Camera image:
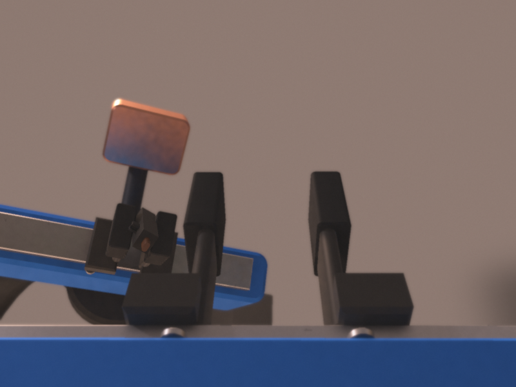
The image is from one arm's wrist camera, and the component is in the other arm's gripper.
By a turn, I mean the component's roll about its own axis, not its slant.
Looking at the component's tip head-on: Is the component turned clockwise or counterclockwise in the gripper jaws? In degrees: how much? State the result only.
Clockwise, 19°
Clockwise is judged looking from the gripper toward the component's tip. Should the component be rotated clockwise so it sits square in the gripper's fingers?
Yes
